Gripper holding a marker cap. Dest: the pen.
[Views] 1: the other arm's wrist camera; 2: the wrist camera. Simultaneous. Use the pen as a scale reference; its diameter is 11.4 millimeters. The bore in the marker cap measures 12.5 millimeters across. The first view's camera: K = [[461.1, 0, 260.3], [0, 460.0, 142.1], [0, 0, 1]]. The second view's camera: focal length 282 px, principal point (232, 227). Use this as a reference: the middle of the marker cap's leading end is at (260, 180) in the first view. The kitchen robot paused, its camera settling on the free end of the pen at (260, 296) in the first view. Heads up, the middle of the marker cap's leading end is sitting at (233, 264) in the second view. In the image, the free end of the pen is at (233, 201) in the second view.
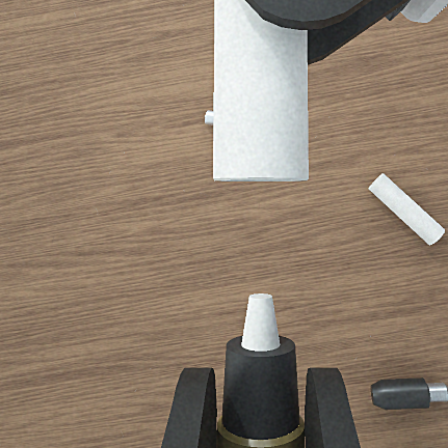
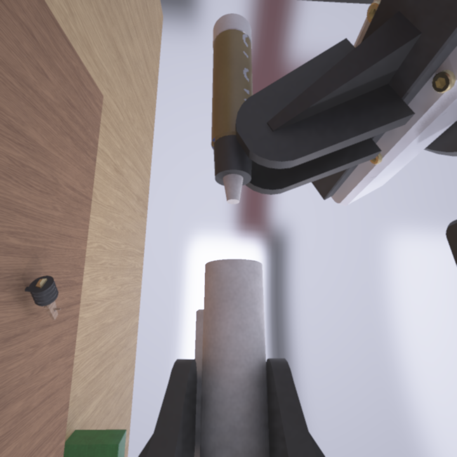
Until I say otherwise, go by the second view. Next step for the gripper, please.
It's lined up and straight, so push it straight on.
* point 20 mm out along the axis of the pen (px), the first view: (260, 162)
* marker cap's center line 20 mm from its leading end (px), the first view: (260, 53)
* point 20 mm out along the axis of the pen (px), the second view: (233, 275)
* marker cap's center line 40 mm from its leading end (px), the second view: (234, 452)
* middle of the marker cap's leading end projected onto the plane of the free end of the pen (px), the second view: (233, 201)
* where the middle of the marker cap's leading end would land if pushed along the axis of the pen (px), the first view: (260, 296)

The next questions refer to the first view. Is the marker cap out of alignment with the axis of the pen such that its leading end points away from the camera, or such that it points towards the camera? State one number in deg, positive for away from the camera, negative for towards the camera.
0
